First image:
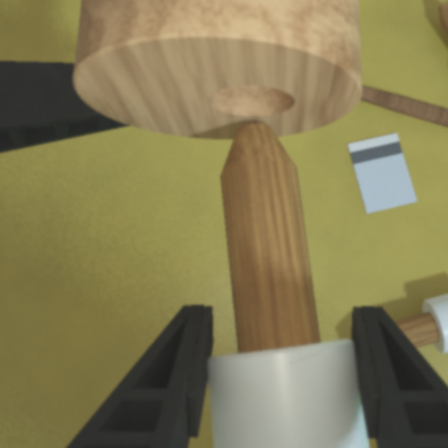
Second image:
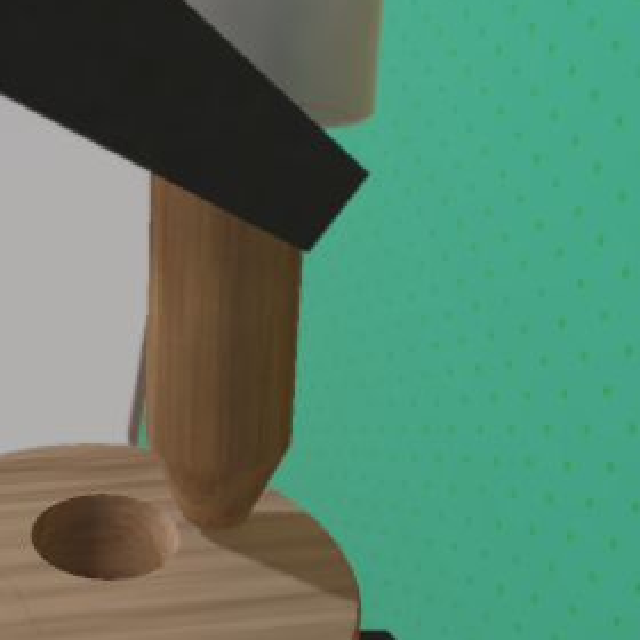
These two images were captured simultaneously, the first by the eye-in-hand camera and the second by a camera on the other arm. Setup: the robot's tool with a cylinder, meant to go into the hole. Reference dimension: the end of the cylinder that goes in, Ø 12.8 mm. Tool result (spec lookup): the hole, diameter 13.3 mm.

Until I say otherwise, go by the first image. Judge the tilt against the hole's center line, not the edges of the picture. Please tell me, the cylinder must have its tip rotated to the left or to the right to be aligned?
To the right.

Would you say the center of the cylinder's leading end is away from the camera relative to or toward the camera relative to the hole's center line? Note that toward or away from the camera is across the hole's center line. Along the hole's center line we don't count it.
away

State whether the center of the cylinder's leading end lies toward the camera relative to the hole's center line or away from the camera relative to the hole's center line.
away
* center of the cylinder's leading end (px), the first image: (253, 129)
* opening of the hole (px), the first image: (252, 101)
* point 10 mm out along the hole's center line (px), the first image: (250, 164)
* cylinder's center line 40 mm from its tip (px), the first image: (283, 379)
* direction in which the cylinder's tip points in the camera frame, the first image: [-0.12, -0.95, 0.28]
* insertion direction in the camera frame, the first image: [0.01, -0.96, 0.29]
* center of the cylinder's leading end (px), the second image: (214, 515)
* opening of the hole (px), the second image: (105, 534)
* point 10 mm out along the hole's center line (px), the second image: (109, 436)
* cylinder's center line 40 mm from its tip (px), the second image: (232, 57)
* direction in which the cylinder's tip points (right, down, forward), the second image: [0.00, 0.95, 0.30]
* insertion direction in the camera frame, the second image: [-0.03, 0.91, 0.42]
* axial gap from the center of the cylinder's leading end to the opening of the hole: 1.1 mm
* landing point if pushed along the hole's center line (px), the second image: (213, 525)
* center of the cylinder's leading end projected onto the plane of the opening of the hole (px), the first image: (253, 122)

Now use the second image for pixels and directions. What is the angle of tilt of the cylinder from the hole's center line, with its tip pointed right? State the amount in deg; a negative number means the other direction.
2

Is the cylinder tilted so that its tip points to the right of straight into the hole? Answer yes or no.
yes
